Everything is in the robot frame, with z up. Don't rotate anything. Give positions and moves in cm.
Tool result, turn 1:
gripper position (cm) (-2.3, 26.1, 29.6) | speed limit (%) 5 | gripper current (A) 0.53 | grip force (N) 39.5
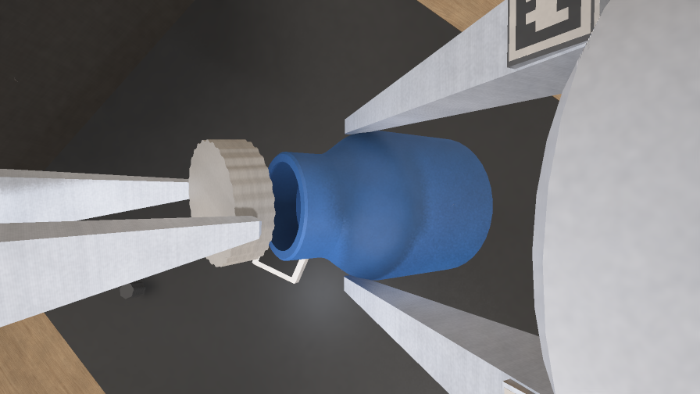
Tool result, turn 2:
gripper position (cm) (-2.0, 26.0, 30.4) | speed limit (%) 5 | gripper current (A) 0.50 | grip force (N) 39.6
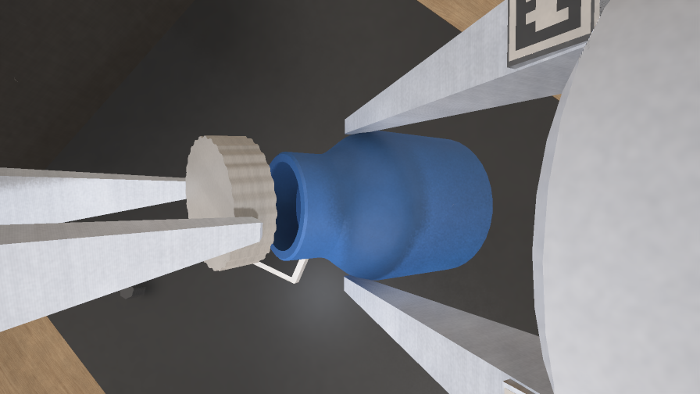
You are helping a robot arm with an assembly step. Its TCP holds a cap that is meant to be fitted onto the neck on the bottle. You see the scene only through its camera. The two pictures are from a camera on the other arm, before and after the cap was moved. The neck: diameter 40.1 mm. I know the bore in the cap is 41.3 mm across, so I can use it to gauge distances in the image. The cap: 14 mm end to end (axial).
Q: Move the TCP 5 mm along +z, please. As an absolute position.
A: (-2.0, 26.0, 30.9)
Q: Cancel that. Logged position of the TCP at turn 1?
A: (-2.3, 26.1, 29.6)
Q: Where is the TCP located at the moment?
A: (-2.0, 26.0, 30.4)
